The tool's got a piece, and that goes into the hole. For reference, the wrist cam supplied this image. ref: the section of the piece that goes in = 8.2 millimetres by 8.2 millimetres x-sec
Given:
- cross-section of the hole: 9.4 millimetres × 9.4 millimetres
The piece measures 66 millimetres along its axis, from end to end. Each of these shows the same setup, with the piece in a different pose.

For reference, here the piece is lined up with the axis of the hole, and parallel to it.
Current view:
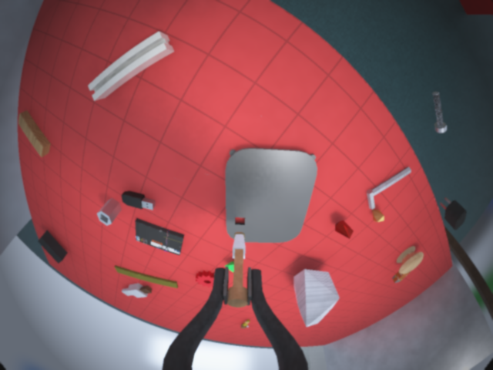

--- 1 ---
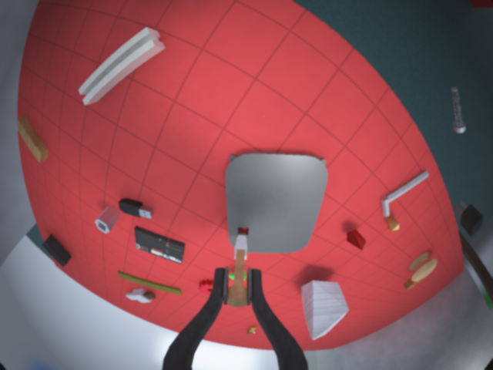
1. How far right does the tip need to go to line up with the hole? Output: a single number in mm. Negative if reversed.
0.7

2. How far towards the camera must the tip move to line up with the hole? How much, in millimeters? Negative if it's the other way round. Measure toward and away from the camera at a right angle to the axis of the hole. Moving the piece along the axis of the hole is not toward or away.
3.7

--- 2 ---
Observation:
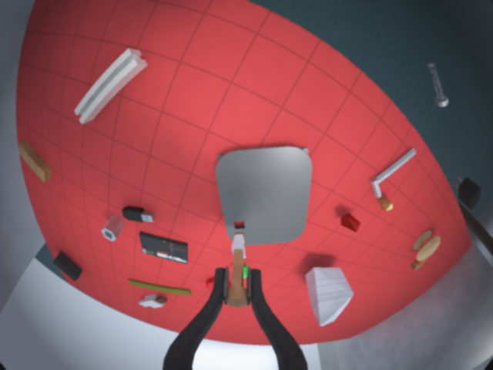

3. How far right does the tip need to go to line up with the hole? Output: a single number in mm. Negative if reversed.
-0.3

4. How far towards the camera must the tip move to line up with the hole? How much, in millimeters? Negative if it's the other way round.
-0.1

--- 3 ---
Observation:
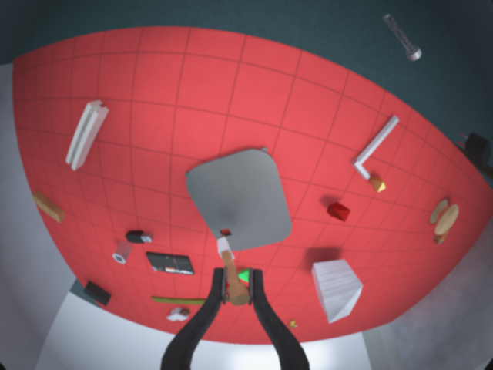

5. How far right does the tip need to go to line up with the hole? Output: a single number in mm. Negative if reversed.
3.2

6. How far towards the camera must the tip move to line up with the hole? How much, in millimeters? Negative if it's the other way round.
-6.0

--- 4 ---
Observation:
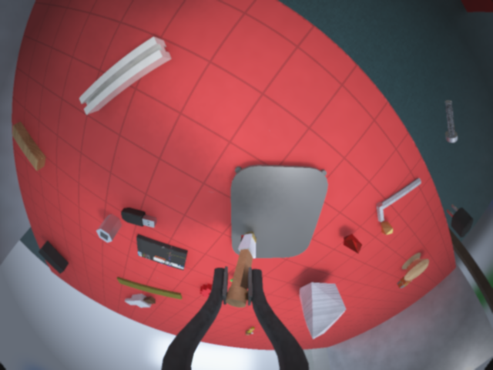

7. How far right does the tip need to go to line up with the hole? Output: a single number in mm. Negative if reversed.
-4.7

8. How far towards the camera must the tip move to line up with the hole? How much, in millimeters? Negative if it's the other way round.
-8.2

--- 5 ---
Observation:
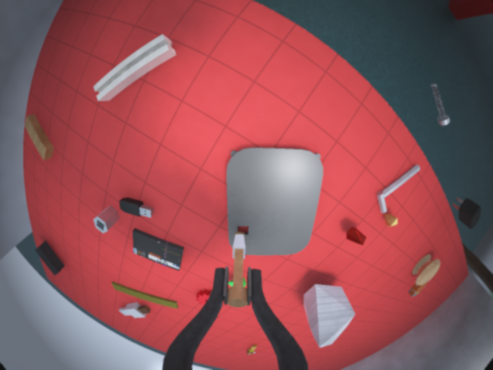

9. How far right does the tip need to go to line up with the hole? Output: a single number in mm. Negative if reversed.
2.9

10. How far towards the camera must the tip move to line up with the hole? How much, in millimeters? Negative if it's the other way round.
3.1

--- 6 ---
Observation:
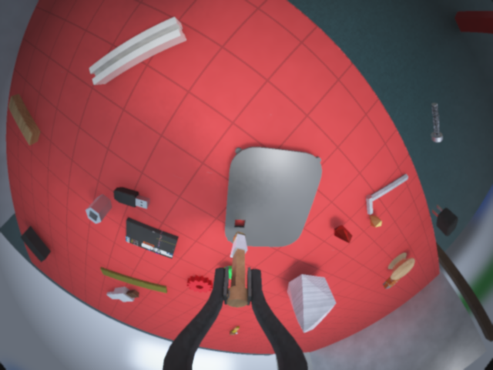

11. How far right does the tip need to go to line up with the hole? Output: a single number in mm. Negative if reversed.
0.7

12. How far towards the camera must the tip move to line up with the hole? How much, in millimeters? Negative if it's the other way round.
3.7

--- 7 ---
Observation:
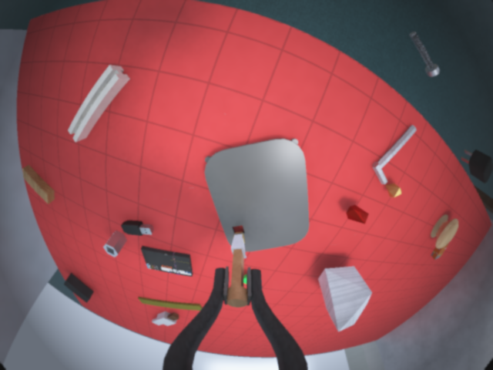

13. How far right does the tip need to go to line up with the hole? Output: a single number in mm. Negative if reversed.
-0.9

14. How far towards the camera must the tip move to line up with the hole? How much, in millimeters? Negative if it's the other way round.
2.5
